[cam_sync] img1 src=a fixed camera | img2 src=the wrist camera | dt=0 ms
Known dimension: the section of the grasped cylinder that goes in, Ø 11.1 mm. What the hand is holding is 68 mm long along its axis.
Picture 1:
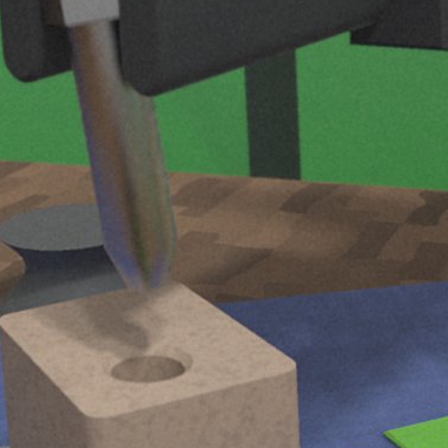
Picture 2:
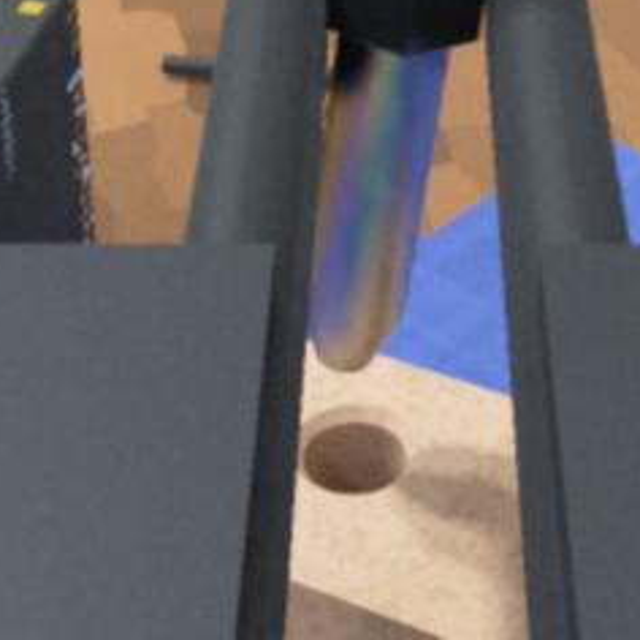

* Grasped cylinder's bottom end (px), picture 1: (148, 284)
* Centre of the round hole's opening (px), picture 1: (147, 362)
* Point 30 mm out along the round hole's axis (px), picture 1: (133, 173)
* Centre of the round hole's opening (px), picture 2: (354, 448)
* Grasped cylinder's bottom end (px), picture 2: (343, 353)
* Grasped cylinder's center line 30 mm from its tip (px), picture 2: (383, 108)
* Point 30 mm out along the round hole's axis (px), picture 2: (351, 211)
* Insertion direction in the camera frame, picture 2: [0.00, 0.92, 0.40]
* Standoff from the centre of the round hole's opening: 12.7 mm
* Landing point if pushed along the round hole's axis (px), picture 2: (345, 450)
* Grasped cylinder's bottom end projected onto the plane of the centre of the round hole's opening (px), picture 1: (153, 363)
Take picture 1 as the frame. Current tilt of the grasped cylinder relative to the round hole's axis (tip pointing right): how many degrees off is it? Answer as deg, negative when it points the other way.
+5.7
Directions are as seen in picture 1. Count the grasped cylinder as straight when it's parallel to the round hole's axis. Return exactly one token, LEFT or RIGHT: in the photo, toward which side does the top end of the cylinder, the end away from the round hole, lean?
LEFT
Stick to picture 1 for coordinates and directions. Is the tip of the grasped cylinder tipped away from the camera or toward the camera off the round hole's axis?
Toward
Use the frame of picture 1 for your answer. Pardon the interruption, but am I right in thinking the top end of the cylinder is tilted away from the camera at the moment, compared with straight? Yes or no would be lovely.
Yes
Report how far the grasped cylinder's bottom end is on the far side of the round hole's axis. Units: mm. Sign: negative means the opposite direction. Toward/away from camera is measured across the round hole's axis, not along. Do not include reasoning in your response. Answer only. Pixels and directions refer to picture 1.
-0.3
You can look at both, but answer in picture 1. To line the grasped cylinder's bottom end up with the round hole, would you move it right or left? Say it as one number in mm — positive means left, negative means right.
+1.0
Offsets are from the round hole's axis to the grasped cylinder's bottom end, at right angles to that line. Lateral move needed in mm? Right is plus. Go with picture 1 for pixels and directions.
-1.0 mm
